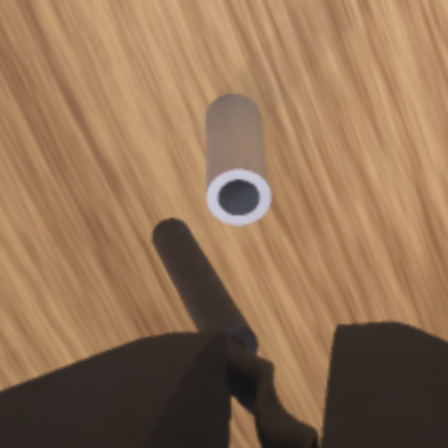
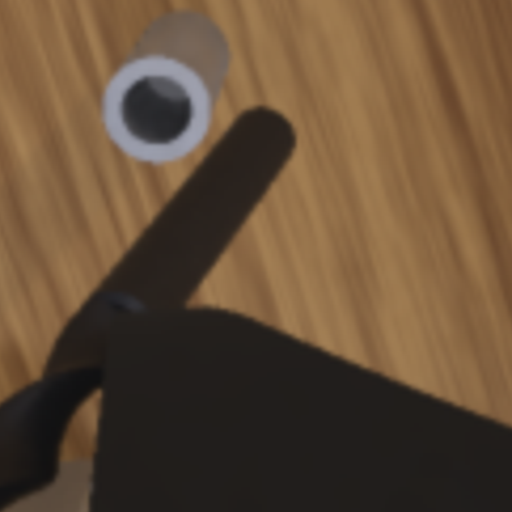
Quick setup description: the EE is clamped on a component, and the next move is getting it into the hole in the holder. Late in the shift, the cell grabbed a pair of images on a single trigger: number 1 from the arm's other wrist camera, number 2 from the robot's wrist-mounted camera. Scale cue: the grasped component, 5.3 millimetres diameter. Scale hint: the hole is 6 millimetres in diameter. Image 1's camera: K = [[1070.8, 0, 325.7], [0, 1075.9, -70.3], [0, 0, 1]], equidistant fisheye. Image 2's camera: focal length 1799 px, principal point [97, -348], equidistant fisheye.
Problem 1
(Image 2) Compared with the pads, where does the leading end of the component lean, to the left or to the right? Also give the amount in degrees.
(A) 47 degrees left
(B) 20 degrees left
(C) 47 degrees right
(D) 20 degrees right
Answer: D

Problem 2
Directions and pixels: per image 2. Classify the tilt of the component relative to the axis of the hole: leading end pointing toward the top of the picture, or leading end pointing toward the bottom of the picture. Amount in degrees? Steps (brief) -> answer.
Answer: Leading end at [265, 135]
30 mm back along its center line: [132, 308]
If it were straight, that would be at [243, 243]
The difference has a component of 74.4 px toward the bottom of the picture
At about 15.08 px/mm, that's 74.4 / 15.08 = 4.9 mm
Its rear end leans asin(4.9 / 30) = 9° that way, so its leading end points toward the top of the picture
Answer: up, 9 degrees

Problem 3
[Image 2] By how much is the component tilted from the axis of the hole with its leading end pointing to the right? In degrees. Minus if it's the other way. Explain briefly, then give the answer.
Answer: Leading end at [265, 135]
30 mm back along its center line: [132, 308]
If it were straight, that would be at [243, 243]
The difference has a component of 111.6 px to the left
At about 16.06 px/mm, that's 111.6 / 16.06 = 6.9 mm
Its rear end leans asin(6.9 / 30) = 13° that way, so its leading end points to the right
Answer: 13
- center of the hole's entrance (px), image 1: [238, 197]
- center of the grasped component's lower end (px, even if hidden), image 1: [170, 235]
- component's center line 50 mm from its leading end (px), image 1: [283, 431]
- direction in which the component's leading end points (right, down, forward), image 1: [-0.34, -0.10, 0.94]
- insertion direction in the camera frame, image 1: [-0.11, -0.28, 0.95]
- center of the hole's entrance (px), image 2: [156, 110]
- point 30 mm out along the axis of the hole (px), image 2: [109, 202]
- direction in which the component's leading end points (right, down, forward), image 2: [0.36, -0.13, 0.92]
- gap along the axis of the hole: 8.9 mm
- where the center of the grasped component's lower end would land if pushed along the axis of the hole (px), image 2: [270, 111]
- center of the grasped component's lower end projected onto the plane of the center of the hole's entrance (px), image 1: [171, 200]
